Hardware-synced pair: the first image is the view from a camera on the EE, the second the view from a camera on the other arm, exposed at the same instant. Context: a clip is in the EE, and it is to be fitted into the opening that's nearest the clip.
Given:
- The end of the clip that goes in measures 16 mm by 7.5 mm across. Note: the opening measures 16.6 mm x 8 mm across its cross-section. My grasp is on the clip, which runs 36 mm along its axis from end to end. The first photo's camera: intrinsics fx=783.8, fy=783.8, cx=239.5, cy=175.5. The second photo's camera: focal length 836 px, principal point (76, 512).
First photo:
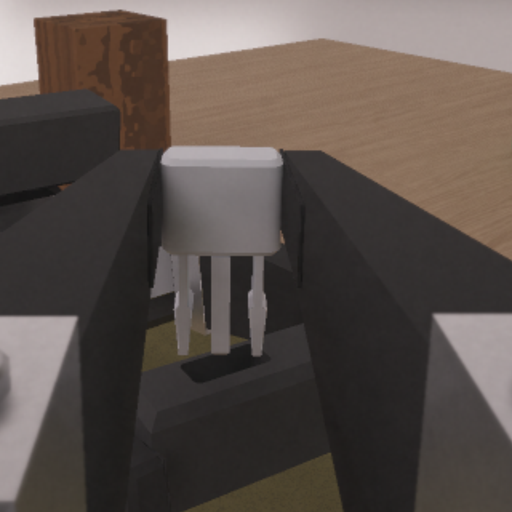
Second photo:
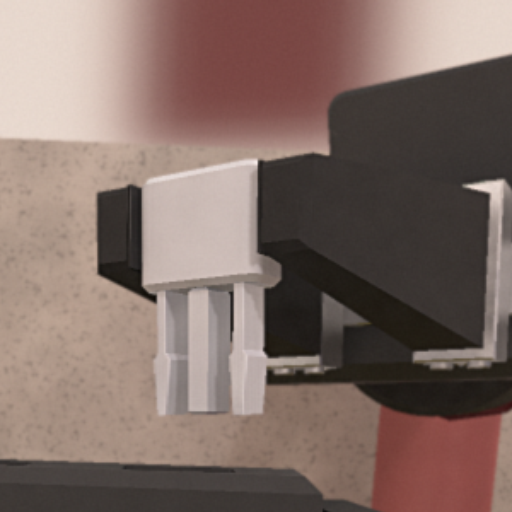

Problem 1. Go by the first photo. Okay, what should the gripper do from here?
Swing the clip's tail end 2.1° left, pivoting on its tip. Roll it 28.7° counterclockwise, as seen from its tail end. Move the clip 1.0 mm right and 7.7 mm to the far side. Then guide it straight in.

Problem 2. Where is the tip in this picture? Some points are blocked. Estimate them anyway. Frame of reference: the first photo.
(220, 345)

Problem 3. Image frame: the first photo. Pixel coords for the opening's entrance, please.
(226, 362)

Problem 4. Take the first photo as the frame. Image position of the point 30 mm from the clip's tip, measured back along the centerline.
(221, 184)

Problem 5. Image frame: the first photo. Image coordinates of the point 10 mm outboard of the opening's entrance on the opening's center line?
(224, 315)

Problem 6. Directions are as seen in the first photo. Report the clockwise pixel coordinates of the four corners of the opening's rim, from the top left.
(177, 365), (252, 342), (274, 360), (196, 384)

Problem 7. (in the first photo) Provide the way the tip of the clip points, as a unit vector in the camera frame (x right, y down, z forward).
[-0.02, 0.96, 0.28]

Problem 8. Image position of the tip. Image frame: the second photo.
(209, 414)

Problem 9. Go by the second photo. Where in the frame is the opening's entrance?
(178, 469)

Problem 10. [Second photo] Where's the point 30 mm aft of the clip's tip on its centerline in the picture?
(210, 213)

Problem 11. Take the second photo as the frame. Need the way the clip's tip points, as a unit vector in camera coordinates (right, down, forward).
[0.02, 0.99, 0.13]

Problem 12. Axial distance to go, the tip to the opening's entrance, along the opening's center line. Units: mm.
8.1 mm

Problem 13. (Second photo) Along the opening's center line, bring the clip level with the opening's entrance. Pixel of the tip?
(207, 466)

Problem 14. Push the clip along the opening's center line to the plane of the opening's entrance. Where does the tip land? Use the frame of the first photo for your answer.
(221, 384)
